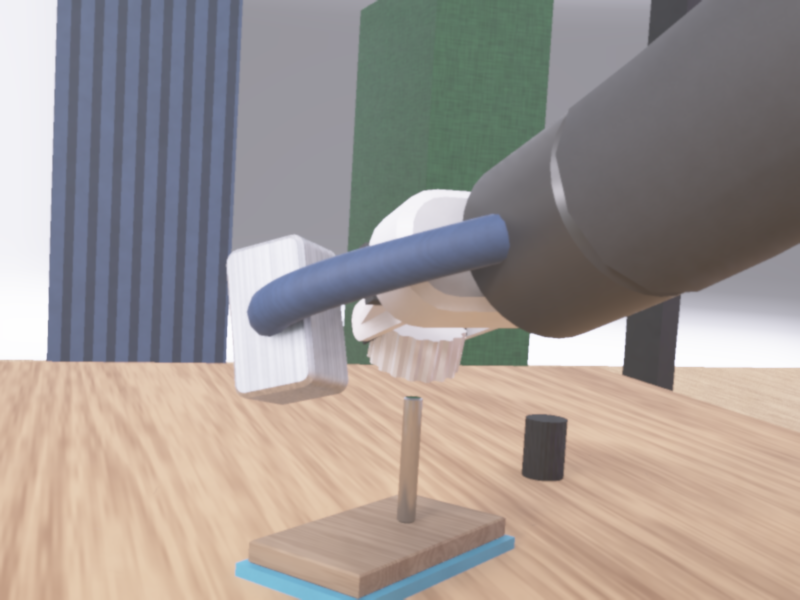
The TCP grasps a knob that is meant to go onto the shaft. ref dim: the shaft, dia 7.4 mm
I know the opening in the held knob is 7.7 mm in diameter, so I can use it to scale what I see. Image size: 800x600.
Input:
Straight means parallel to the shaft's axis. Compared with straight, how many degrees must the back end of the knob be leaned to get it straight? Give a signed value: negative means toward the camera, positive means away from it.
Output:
+16.3°

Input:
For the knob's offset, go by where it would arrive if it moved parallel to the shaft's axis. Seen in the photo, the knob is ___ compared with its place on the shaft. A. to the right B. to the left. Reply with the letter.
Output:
B

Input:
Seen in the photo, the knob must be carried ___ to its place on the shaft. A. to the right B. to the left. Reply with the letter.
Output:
A

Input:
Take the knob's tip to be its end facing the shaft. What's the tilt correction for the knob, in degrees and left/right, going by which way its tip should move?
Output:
6.8° right

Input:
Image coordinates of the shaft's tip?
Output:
(413, 397)

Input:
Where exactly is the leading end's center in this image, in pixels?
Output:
(413, 361)

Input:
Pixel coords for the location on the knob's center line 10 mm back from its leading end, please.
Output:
(417, 338)

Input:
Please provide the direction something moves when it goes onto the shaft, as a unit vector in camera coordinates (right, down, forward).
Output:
[-0.06, 0.99, 0.08]

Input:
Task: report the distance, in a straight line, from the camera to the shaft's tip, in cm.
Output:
39.6 cm

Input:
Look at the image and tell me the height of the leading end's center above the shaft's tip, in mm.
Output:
13 mm

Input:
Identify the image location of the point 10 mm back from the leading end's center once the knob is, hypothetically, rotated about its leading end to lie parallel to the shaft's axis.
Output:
(414, 335)

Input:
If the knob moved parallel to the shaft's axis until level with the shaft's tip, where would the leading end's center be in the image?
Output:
(411, 395)
